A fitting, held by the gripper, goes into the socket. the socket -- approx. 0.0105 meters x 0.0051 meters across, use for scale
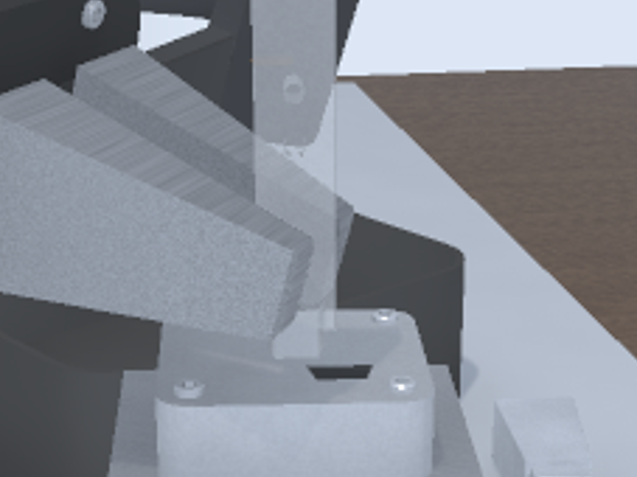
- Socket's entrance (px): [340, 372]
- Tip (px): [296, 353]
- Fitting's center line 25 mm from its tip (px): [294, 205]
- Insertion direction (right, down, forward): [-0.02, 0.92, 0.39]
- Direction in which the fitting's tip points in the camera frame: [-0.02, 0.92, 0.40]
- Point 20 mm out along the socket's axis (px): [341, 261]
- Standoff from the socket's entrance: 7.8 mm
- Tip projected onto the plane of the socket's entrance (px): [296, 397]

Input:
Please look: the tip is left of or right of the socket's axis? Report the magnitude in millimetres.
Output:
7.4 mm left

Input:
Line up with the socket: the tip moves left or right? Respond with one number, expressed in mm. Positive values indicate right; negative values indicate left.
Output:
7.4

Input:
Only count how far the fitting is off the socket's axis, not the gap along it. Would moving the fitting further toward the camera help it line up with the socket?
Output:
No
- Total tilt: 0°
